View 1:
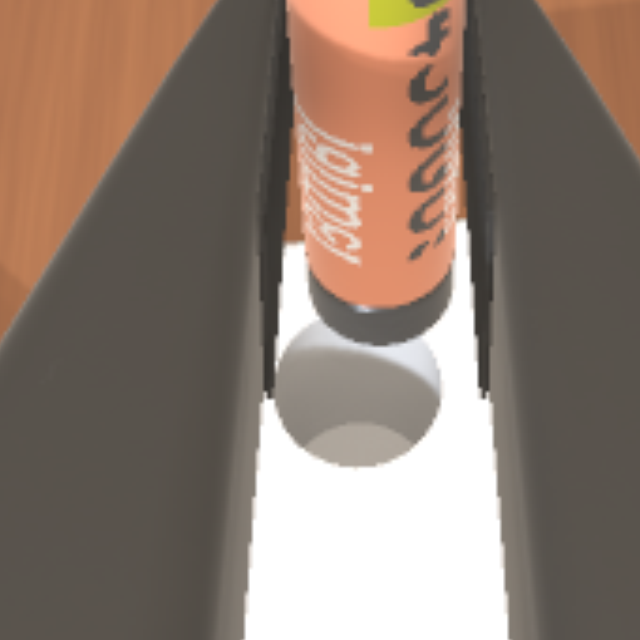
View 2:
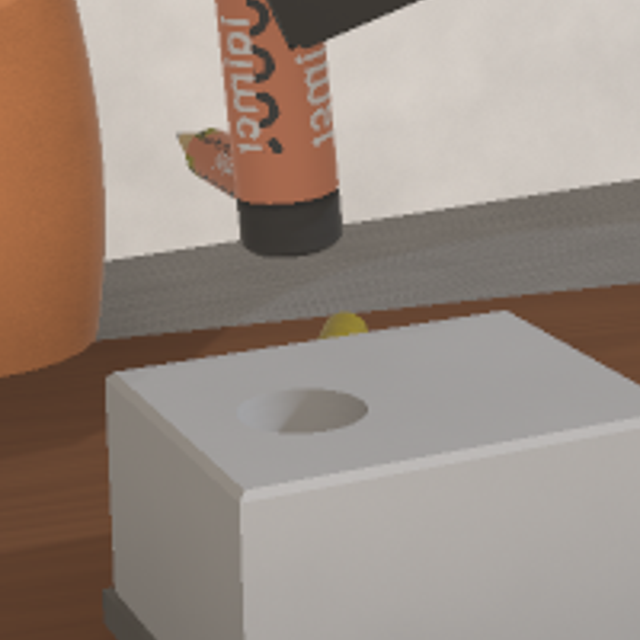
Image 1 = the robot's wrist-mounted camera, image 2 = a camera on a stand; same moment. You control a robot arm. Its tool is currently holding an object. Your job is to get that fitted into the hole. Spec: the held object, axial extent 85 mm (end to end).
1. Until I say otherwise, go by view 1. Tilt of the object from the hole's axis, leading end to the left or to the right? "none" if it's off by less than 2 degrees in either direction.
none

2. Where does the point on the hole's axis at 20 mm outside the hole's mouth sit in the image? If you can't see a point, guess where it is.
(356, 309)

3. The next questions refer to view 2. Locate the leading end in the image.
(292, 243)

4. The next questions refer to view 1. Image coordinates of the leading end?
(380, 286)

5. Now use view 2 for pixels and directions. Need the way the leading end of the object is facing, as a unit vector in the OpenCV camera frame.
[0.08, 0.96, 0.26]

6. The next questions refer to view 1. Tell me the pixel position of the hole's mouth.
(357, 386)

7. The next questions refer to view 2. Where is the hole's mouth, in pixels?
(302, 410)

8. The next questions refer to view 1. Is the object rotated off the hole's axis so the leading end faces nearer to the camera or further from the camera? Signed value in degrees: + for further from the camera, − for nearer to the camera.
-4

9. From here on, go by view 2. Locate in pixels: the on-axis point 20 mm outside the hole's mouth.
(298, 282)

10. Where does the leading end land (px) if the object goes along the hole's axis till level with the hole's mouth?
(297, 404)

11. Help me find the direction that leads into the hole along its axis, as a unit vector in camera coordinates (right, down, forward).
[0.01, 0.97, 0.23]

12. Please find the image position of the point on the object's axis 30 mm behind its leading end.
(272, 46)

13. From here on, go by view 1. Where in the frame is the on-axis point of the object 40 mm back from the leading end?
(376, 46)

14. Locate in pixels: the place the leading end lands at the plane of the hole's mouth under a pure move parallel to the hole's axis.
(380, 385)

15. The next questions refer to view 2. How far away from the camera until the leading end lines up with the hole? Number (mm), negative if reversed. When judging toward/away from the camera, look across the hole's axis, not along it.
-3

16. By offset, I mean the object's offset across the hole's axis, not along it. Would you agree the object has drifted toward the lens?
No
